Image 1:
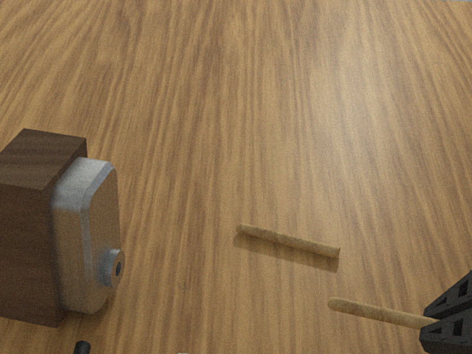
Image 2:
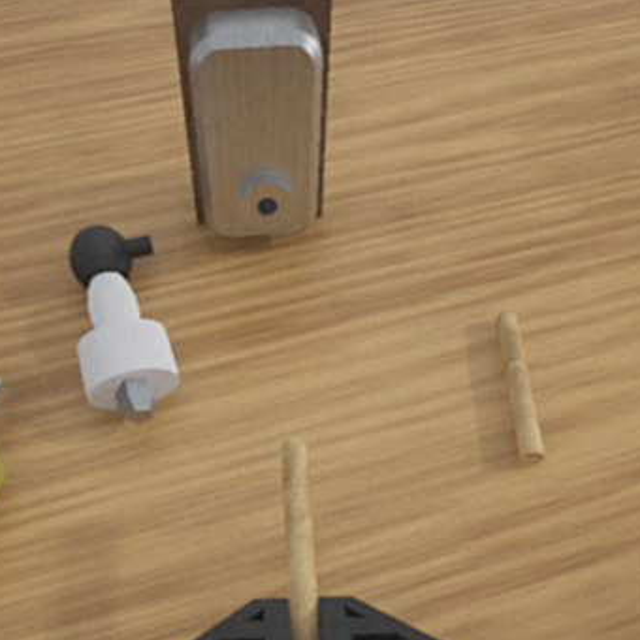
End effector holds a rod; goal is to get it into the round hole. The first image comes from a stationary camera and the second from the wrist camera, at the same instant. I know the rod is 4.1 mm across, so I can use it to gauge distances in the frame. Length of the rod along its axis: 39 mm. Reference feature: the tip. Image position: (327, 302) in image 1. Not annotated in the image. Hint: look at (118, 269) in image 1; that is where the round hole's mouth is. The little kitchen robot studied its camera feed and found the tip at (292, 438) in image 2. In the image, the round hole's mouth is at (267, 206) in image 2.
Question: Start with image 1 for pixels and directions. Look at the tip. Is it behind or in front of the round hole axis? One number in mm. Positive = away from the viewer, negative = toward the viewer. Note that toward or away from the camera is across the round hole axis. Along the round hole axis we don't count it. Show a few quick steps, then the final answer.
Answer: Image 1: tip at (327, 302), round hole at (118, 269)
Image 2: tip at (292, 438), round hole at (267, 206)
Let g be the gap along the axis, d the offset away from image 1's camera, and s the offset downward in image 1
s ≈ -1.9 mm
In image 1 it looks 63.4 mm out along the axis: 0.95 g + 0.31 d = 63.4
In image 2 it looks 0.1 mm across the axis (right is positive): 0.72 d - 0.69 s = 0.1
Solving: g = 67.3 mm, d = -1.7 mm
Answer: -1.7
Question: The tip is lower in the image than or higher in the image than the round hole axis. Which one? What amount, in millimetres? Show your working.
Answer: Tip at (327, 302), round hole at (118, 269)
Gap along the axis ≈ 67.3 mm
Pushed straight in, it lands at (117, 262)
Its miss has a component of 6.1 px toward the top of the picture
Scale that way ≈ 3.17 px/mm
Offset = 6.1 / 3.17 = 1.9 mm
Answer: higher, 1.9 mm
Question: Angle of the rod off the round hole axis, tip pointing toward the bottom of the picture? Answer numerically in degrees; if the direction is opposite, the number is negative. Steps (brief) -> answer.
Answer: Tip at (327, 302)
20 mm back along its center line: (393, 316)
If it were straight, that would be at (394, 314)
The difference has a component of 2.4 px toward the bottom of the picture
At about 3.4 px/mm, that's 2.4 / 3.4 = 0.7 mm
Its tail end leans asin(0.7 / 20) = 2° that way, so its tip points toward the top of the picture
Answer: -2
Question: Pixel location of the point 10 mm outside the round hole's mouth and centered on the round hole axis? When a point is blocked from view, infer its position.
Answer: (148, 274)
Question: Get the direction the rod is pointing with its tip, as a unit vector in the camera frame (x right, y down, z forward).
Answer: [-0.96, -0.19, 0.22]
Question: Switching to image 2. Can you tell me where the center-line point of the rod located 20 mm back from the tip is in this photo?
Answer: (299, 546)
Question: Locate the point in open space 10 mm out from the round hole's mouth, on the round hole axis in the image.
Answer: (270, 234)
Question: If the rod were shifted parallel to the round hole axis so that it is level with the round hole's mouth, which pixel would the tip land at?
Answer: (266, 196)
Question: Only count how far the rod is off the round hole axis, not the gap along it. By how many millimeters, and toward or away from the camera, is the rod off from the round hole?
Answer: 2.6 mm toward the camera.
